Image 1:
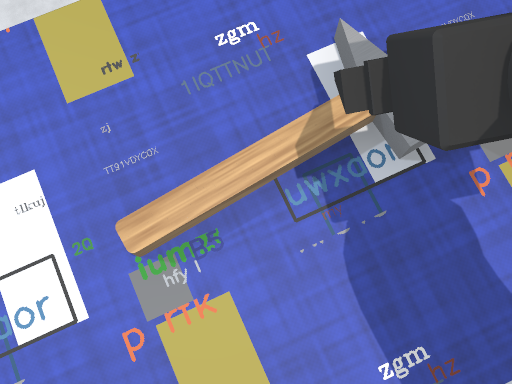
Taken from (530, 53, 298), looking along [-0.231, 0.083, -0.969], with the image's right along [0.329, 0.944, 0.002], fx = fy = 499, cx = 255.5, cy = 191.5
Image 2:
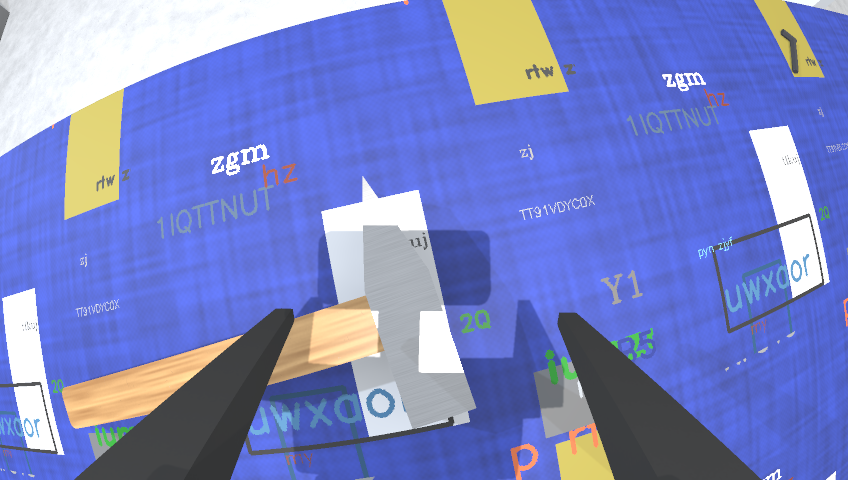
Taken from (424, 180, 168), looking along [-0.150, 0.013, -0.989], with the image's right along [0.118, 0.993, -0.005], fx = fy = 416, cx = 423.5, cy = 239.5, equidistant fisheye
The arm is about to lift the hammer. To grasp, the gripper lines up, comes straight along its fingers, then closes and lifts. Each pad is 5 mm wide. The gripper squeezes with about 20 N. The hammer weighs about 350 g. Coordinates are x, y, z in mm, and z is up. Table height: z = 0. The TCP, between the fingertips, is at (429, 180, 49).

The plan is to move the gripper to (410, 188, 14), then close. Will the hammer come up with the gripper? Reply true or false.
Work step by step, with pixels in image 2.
Open fingertips: (337, 260) and (543, 263)
Their height above the table: 14 mm
Way in: clear.
The fingers overlap it by 12 mm from their tips.
Width at the pads: 23 mm
Once gripped, the pads press on it about 10° from head-on.
Weight: about 350 g
Center of mass: (384, 327)
The pads can hold that.
Answer: true

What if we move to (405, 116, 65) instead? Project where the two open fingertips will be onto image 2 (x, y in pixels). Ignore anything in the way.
(96, 250) and (319, 256)

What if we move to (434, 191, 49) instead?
(332, 328) and (595, 328)

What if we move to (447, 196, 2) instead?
(374, 351) and (565, 350)

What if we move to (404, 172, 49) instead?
(264, 233) and (522, 236)

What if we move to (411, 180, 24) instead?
(310, 263) and (530, 266)

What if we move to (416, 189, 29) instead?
(333, 272) and (561, 275)

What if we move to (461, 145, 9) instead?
(254, 395) and (447, 407)
